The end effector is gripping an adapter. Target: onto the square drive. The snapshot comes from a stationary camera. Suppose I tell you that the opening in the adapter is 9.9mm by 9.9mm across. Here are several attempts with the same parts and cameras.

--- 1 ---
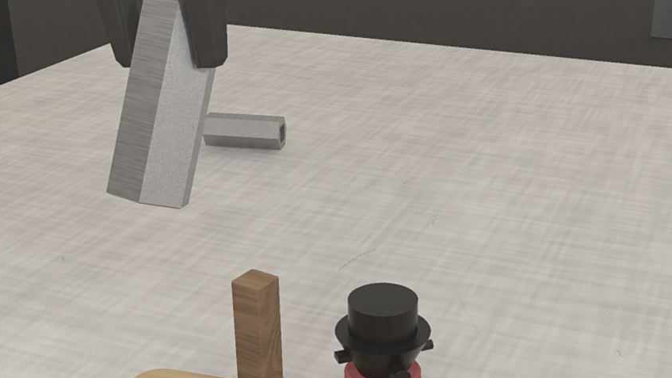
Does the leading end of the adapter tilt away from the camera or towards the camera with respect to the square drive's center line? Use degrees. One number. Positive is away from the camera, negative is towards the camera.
-15

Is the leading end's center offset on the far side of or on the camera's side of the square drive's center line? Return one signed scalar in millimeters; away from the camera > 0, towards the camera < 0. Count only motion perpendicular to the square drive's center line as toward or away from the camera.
-14.1

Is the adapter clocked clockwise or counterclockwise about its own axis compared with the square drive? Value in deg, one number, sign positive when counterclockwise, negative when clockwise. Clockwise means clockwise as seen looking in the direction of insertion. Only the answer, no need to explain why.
1

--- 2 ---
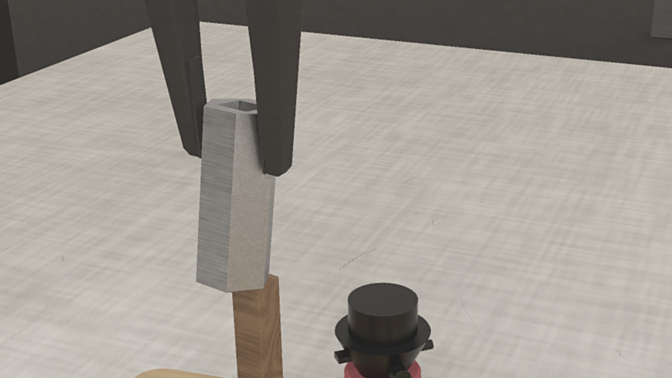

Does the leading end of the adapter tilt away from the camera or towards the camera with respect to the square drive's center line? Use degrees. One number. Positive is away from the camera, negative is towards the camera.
-6

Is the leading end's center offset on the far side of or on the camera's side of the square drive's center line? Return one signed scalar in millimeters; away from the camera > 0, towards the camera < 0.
-2.1

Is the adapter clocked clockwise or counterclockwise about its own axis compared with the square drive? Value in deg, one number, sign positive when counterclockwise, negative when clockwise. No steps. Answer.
0

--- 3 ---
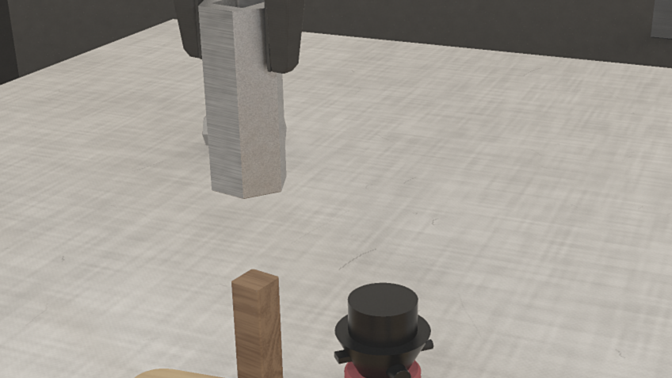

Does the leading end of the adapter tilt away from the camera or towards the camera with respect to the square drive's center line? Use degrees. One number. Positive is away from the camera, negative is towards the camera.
0

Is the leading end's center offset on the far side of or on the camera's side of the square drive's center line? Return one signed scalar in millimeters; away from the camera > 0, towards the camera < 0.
0.0

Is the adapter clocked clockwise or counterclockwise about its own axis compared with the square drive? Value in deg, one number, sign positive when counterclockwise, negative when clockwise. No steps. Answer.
0

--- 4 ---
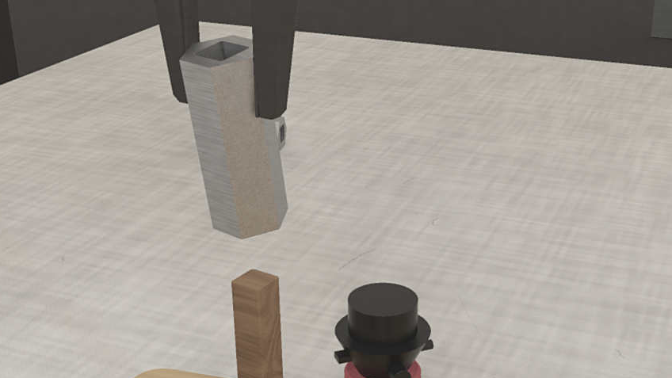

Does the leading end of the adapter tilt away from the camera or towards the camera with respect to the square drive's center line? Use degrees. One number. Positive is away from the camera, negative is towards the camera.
6

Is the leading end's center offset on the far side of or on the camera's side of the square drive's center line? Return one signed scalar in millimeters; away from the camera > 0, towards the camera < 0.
-0.1

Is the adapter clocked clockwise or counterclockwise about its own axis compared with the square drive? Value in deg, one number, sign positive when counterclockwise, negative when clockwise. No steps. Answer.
-6

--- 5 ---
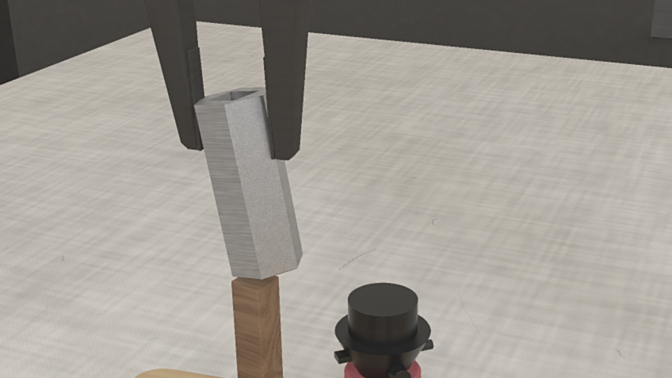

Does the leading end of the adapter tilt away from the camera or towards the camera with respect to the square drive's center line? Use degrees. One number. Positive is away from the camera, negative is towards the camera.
-7

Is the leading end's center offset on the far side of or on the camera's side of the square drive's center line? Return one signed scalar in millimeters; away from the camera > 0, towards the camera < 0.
0.7

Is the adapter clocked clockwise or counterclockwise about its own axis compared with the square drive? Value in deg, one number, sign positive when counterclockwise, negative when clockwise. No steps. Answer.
-1

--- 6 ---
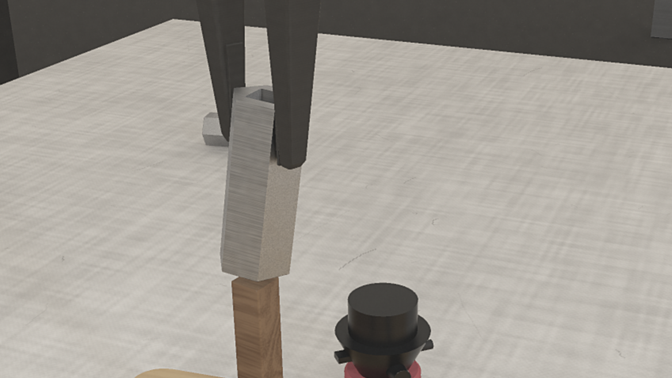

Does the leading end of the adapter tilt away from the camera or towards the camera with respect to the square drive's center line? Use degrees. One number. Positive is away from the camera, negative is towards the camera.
0

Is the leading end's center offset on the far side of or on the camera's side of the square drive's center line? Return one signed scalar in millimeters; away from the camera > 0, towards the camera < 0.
0.0

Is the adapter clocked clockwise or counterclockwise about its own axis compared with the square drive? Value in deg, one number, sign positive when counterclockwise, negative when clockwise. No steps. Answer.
13

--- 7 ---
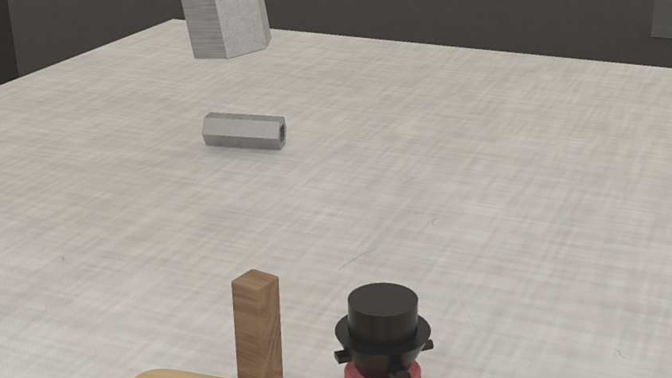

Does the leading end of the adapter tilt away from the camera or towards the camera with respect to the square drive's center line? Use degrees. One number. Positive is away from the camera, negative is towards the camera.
-2

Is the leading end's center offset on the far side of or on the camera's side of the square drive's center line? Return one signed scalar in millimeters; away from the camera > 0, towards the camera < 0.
1.7

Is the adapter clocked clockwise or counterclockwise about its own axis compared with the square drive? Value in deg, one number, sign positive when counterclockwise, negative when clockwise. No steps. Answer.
2

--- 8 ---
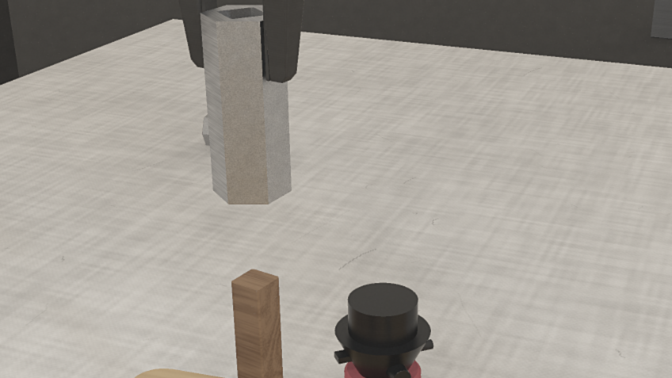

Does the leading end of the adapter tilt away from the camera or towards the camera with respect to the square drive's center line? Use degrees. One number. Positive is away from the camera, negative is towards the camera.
0

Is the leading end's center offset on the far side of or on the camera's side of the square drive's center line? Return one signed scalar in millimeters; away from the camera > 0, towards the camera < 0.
2.7

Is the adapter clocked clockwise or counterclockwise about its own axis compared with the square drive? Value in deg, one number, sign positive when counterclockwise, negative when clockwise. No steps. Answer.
-28
